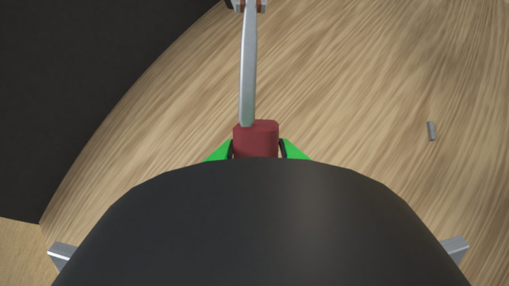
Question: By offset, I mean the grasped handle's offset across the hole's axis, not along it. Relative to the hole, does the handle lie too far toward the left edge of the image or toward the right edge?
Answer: It lies too far toward the left edge.
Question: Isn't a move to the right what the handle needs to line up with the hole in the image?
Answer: Yes
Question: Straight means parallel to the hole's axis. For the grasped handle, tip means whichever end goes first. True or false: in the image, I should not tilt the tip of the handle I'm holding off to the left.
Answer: True
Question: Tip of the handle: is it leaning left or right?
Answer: Left.
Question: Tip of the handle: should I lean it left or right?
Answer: Right.
